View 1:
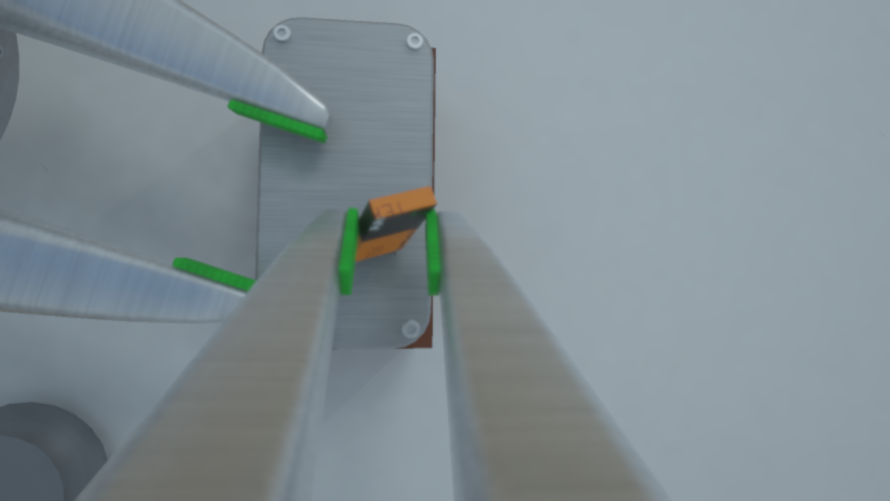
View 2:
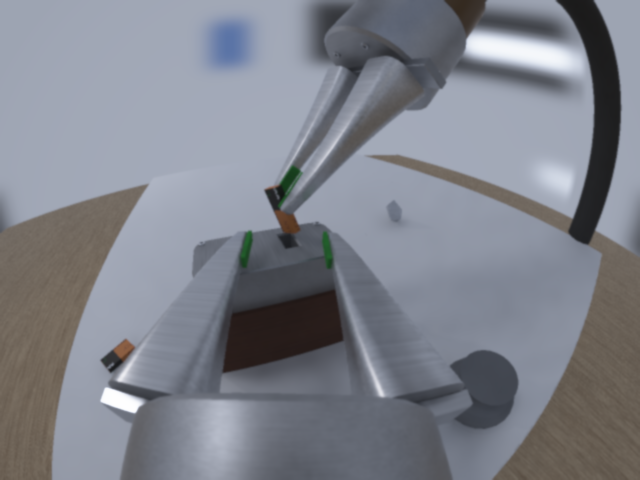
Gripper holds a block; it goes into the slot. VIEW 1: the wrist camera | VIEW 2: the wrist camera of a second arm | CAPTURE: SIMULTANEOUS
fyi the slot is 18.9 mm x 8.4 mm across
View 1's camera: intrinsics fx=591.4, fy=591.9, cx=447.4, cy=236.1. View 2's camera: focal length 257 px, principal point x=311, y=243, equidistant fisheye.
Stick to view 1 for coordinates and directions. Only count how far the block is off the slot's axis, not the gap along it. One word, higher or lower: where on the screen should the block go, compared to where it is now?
higher

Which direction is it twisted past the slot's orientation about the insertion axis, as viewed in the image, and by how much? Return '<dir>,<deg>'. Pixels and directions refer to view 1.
counterclockwise,19

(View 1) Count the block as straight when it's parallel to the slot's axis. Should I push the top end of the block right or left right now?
Left

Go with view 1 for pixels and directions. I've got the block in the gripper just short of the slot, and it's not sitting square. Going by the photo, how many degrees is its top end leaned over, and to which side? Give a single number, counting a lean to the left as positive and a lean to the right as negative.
-12°

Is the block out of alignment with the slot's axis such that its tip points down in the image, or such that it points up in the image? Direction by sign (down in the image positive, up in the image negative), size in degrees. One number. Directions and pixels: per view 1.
17

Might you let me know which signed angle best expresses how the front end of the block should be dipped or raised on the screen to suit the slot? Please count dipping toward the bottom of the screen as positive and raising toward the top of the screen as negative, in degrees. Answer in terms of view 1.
-17°

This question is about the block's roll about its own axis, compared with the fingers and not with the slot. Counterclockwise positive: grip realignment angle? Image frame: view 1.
-21°

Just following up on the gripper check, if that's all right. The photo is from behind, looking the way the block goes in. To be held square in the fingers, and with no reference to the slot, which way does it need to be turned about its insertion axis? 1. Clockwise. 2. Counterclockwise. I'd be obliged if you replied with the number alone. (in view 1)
1
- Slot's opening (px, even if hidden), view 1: x=357, y=235
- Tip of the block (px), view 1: x=373, y=248
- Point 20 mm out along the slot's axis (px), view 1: x=355, y=230
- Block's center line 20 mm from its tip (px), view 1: x=391, y=220
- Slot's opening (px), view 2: x=288, y=239
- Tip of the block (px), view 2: x=291, y=231
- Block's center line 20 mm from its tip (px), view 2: x=279, y=203
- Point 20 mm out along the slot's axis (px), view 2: x=287, y=209
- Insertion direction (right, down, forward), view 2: [0.01, 0.88, 0.47]
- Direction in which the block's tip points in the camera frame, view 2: [0.36, 0.86, 0.36]
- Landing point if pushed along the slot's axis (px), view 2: x=291, y=235
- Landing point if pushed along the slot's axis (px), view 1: x=373, y=248
